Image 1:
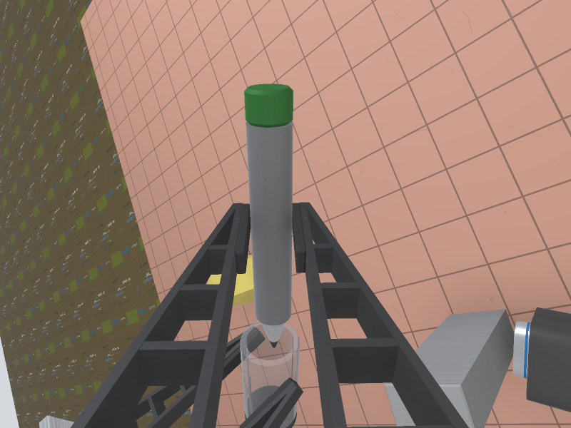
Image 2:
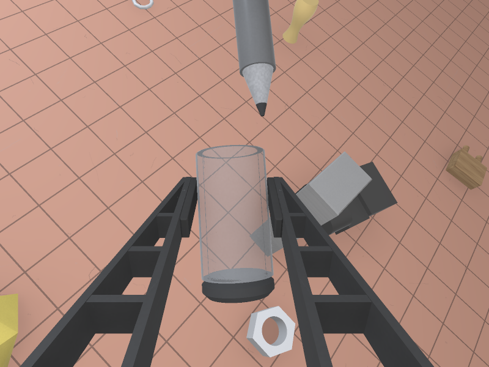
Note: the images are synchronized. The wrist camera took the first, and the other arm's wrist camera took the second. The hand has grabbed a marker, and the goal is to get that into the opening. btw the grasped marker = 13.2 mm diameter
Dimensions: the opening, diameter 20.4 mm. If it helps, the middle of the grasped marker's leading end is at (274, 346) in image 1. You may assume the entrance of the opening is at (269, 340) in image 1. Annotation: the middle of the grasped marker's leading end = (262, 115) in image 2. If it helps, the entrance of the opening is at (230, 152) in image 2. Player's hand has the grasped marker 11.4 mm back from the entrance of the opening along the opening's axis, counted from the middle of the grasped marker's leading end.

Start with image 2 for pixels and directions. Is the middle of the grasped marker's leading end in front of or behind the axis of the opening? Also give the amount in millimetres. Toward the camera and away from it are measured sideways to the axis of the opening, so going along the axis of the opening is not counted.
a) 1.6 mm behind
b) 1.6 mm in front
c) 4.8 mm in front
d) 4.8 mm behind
c
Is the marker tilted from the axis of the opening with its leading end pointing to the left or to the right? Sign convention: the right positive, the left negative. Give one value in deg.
+2
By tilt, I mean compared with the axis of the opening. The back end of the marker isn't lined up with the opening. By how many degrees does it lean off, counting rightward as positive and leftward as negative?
-2°
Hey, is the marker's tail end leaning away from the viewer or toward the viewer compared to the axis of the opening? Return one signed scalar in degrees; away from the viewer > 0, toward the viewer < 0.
0
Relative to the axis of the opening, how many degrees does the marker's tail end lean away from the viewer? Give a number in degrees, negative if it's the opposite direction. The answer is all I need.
0
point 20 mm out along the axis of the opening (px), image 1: (269, 304)
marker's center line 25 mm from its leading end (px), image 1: (272, 294)
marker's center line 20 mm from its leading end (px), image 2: (256, 62)
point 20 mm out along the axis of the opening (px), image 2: (226, 99)
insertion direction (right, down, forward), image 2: [0.06, 0.99, -0.11]
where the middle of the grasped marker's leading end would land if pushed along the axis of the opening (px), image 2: (264, 147)
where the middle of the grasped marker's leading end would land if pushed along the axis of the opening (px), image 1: (274, 366)
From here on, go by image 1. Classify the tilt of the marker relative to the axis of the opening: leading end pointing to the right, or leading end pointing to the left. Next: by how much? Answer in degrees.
1 deg right
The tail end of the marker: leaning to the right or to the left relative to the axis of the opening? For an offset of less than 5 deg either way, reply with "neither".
neither
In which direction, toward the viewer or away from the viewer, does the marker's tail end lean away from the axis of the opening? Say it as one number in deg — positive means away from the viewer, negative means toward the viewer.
+2
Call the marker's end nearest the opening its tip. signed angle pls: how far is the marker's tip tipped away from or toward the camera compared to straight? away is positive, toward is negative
-2°
